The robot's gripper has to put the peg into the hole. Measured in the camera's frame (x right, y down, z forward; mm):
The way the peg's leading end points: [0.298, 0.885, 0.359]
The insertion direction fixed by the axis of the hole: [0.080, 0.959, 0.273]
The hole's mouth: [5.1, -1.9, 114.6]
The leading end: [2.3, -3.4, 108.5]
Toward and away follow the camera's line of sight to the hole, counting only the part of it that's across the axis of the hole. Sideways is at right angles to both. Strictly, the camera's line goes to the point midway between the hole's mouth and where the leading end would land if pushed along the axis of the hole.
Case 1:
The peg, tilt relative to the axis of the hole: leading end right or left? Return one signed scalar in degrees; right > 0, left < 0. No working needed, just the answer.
13
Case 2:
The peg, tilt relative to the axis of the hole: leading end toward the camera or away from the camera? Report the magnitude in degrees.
6 deg away
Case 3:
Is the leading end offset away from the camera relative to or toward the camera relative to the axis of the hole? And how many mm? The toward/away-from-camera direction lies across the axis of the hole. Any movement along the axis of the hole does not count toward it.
5 mm toward
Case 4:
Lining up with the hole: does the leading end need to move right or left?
Right
